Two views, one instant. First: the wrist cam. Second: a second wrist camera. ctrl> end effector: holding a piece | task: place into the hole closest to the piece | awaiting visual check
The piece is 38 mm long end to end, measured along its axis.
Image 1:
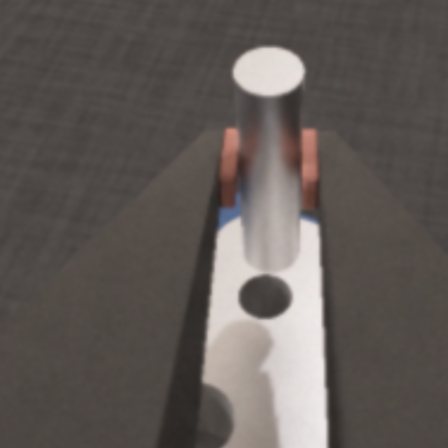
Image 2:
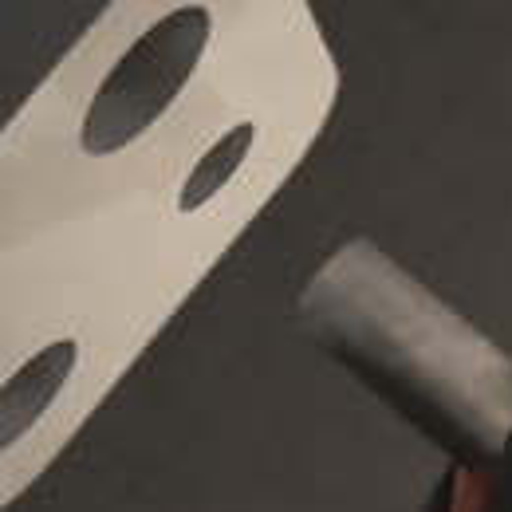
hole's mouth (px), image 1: (265, 296)
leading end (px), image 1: (271, 249)
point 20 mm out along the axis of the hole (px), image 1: (264, 217)
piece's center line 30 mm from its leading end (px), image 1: (269, 116)
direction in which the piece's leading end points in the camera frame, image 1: [-0.01, 0.72, 0.70]
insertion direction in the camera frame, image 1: [-0.01, 0.75, 0.66]
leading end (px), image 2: (329, 282)
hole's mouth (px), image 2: (216, 167)
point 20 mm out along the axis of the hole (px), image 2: (399, 318)
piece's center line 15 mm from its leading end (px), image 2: (470, 400)
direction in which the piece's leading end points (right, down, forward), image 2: [-0.77, -0.62, 0.15]
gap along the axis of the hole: 14 mm
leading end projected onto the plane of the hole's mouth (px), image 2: (203, 178)
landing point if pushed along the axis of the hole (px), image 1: (271, 302)

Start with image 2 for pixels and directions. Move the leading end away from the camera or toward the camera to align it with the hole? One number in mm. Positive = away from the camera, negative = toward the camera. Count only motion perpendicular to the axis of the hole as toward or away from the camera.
1

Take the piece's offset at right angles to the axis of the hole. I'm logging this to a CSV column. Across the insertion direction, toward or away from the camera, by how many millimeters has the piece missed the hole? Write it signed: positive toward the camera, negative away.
1

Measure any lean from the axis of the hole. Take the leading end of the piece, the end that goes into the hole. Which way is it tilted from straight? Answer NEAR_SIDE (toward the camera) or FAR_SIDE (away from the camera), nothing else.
FAR_SIDE

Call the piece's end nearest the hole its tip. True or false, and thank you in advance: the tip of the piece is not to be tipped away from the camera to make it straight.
True

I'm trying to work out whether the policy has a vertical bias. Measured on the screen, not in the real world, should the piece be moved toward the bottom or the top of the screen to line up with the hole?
Top

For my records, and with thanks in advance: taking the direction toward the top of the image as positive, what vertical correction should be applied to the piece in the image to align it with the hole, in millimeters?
+1 mm

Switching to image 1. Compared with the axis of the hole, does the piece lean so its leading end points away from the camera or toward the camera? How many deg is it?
away, 3°

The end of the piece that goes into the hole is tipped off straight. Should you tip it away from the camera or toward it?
toward
